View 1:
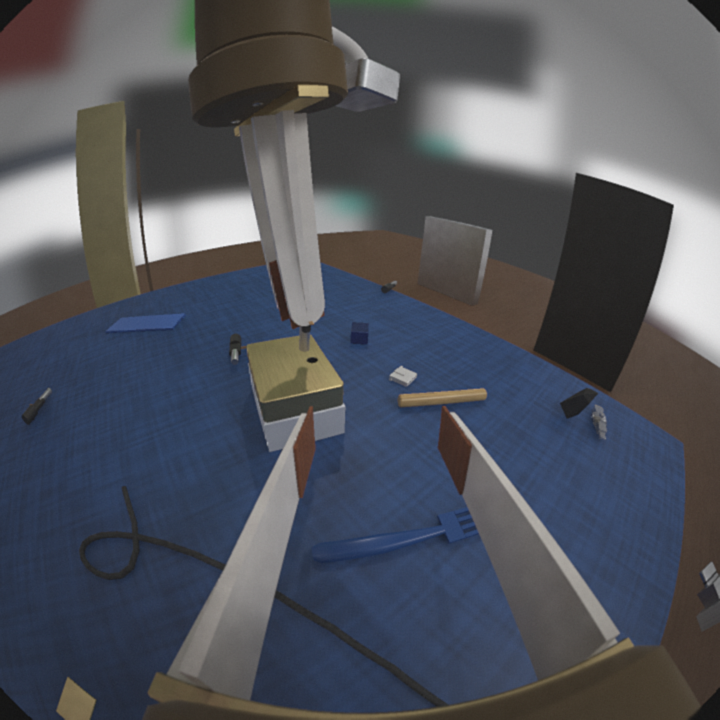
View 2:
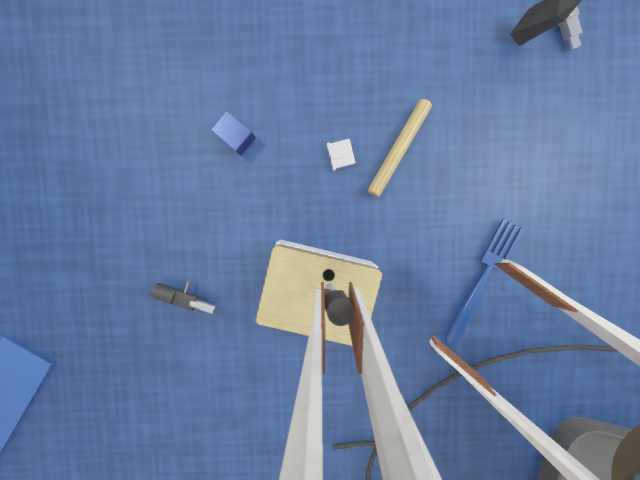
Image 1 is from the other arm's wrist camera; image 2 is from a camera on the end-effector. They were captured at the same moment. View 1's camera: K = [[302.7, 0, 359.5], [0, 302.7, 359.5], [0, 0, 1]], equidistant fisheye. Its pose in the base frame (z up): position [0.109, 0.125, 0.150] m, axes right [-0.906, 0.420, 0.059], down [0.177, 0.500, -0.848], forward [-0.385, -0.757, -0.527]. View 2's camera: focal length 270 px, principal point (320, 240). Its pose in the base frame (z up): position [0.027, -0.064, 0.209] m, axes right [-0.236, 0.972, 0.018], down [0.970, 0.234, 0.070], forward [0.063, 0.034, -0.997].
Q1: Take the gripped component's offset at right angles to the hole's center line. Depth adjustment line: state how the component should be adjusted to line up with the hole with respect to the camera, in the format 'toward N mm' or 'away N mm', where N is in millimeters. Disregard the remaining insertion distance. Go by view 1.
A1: away 3 mm

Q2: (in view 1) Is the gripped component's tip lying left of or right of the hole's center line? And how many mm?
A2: 5 mm left

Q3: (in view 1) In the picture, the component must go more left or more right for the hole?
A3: More right

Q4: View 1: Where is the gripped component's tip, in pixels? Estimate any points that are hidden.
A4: (304, 349)

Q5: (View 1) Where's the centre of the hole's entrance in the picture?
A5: (312, 360)

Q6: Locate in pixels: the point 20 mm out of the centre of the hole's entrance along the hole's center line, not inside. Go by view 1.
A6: (311, 334)

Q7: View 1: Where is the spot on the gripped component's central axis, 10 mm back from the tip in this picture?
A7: (304, 336)

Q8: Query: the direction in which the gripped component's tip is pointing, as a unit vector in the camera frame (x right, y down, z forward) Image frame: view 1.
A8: [-0.12, 0.84, 0.54]

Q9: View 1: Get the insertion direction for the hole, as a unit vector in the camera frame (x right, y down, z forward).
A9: [-0.06, 0.85, 0.53]

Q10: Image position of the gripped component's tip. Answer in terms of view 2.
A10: (329, 288)

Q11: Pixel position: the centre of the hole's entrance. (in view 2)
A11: (328, 275)

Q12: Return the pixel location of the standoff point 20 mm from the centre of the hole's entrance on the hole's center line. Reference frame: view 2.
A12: (330, 282)

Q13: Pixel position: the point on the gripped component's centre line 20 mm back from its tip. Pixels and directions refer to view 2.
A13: (333, 296)

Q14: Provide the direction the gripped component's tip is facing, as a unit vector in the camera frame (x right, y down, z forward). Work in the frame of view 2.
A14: [-0.07, -0.03, 1.00]

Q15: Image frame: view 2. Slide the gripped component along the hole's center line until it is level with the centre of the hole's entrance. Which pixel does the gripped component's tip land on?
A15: (328, 284)

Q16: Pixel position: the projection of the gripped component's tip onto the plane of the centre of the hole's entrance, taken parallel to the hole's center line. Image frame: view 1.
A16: (304, 362)

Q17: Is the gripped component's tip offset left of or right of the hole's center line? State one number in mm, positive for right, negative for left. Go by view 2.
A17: 0
